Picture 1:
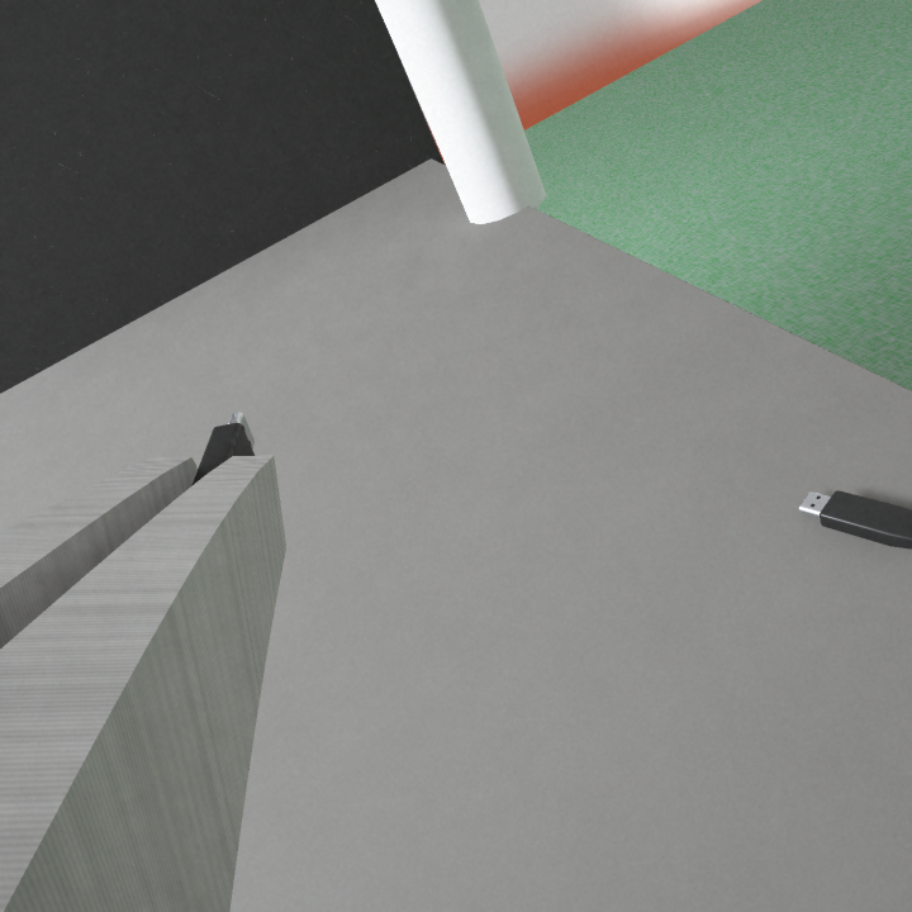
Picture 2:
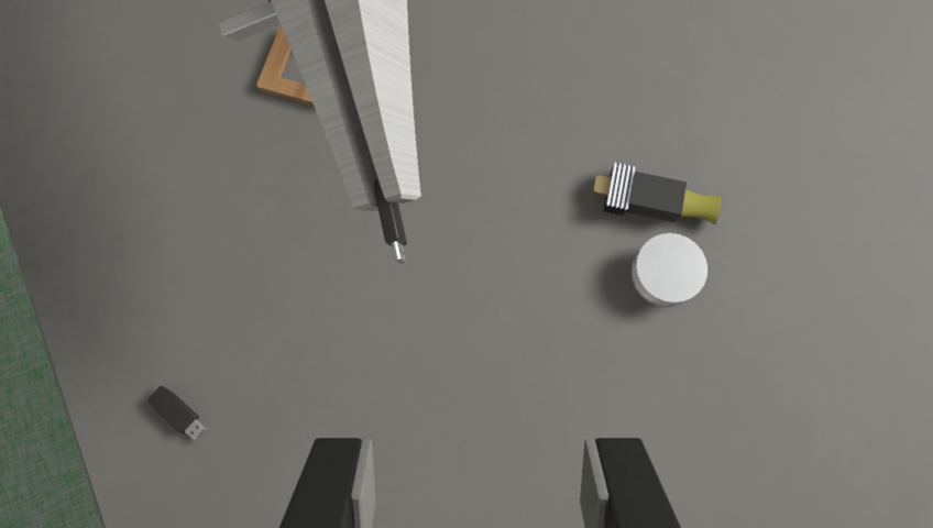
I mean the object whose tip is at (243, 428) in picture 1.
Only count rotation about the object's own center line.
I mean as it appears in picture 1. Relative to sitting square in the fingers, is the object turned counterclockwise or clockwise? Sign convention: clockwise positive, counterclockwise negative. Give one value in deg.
-9.3

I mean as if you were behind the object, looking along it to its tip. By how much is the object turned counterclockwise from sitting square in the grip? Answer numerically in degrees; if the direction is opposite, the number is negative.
9.3

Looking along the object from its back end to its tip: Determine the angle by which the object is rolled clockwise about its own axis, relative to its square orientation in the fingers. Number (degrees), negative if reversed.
-9.3

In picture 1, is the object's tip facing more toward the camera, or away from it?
away
